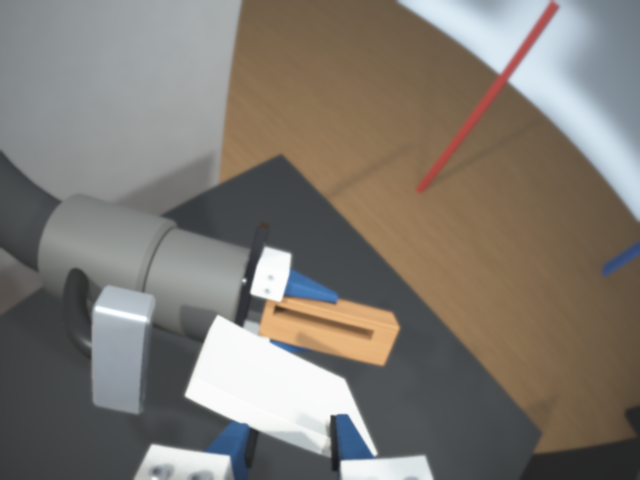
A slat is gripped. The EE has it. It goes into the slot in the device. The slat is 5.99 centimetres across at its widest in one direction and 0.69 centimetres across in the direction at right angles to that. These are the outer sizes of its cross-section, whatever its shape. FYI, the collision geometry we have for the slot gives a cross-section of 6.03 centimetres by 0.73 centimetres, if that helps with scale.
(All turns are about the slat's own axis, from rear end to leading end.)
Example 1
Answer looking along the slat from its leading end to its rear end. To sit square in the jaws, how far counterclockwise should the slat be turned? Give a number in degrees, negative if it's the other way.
-31

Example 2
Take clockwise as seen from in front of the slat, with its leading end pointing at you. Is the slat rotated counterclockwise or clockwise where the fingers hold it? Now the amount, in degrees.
counterclockwise, 31 degrees
